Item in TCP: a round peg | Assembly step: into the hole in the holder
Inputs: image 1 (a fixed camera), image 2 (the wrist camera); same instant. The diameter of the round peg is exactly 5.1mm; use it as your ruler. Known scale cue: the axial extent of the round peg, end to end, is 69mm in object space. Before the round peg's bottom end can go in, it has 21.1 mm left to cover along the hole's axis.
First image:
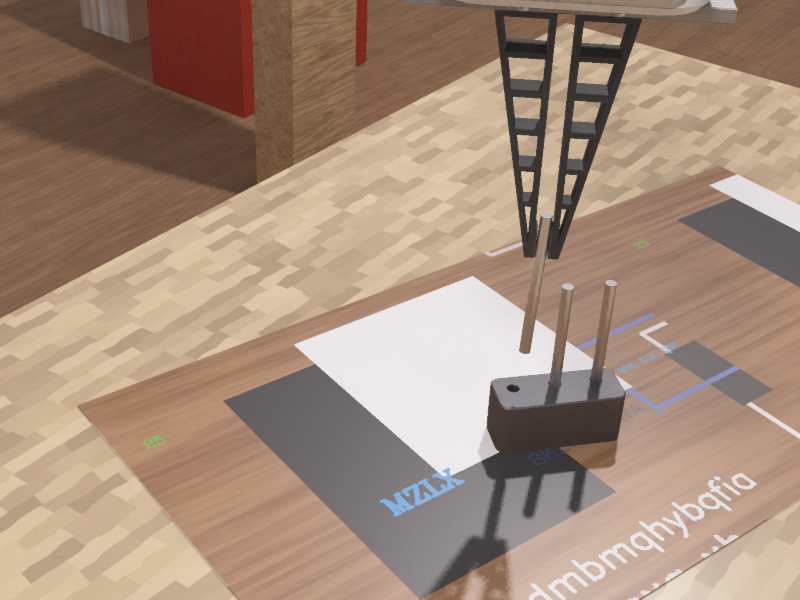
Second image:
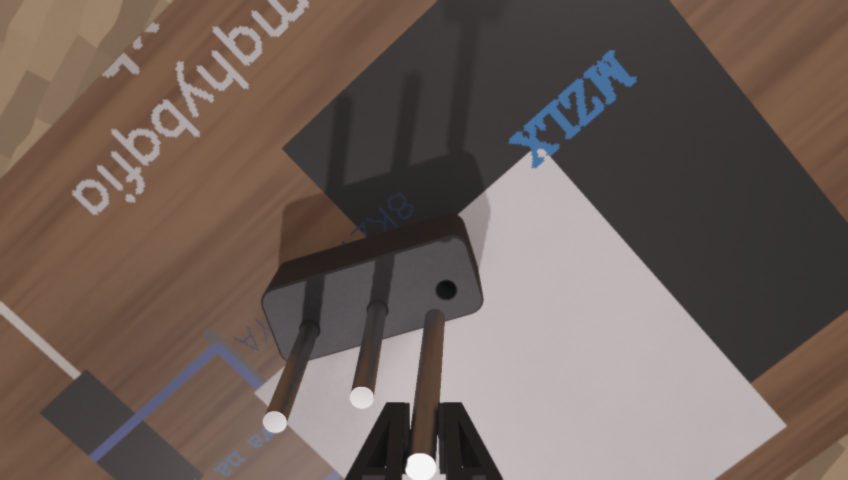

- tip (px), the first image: x=524, y=350
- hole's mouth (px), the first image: x=513, y=388
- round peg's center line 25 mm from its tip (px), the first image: x=532, y=303
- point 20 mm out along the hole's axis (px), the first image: x=517, y=352
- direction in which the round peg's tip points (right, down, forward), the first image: [-0.08, 0.83, 0.55]
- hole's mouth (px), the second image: x=446, y=290
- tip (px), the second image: x=434, y=318
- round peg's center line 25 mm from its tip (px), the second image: x=430, y=359
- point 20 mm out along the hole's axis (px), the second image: x=447, y=316
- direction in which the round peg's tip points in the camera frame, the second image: [0.05, -0.27, 0.96]
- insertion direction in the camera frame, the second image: [0.01, -0.27, 0.96]
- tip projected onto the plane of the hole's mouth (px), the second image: x=434, y=290
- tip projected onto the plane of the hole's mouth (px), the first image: x=520, y=388
